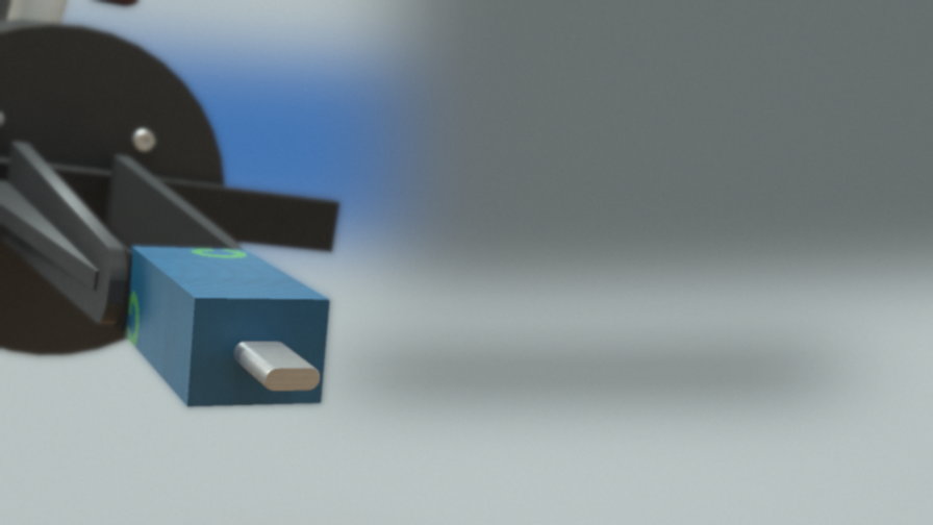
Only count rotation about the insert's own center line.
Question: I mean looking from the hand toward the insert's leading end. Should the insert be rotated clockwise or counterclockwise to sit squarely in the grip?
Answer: counterclockwise

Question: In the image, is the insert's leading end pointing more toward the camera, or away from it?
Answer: toward

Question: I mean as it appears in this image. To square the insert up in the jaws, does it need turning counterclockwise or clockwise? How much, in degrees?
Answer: 4 degrees clockwise
